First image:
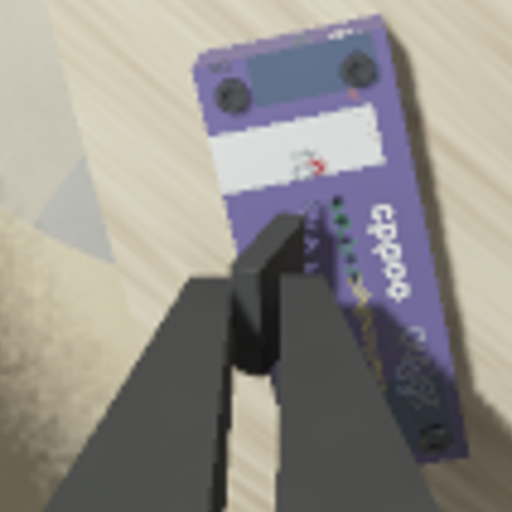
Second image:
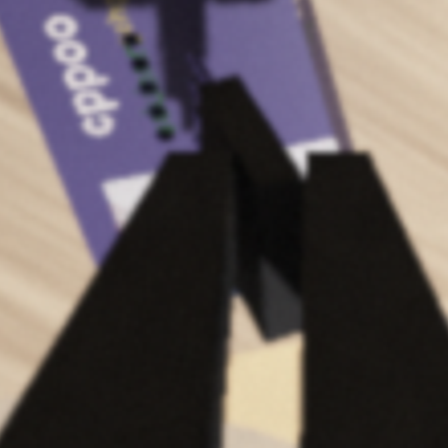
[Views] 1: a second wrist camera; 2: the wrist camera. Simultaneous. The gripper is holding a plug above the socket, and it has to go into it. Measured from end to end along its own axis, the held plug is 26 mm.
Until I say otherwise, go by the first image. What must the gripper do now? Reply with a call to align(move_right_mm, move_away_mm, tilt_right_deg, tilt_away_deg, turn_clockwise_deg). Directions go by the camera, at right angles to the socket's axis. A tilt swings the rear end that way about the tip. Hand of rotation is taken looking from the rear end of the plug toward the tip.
align(5.3, 1.1, 21, -8, -13)
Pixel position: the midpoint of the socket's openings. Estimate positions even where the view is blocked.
(346, 241)
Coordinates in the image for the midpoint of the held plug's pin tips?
(314, 241)
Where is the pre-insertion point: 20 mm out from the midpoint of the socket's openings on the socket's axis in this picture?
(347, 292)
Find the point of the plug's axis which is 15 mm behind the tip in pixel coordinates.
(277, 286)
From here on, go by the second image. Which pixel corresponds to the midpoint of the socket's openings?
(147, 88)
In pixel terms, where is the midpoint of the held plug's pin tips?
(195, 110)
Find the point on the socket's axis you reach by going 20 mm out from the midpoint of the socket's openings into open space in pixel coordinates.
(136, 228)
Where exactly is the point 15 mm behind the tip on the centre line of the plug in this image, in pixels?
(243, 192)
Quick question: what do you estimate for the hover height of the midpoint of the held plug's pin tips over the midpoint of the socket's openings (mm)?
2.5 mm
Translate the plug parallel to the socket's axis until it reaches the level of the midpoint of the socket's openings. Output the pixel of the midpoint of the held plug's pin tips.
(196, 95)
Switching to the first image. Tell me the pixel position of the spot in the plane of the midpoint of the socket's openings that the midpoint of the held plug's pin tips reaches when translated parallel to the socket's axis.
(314, 235)
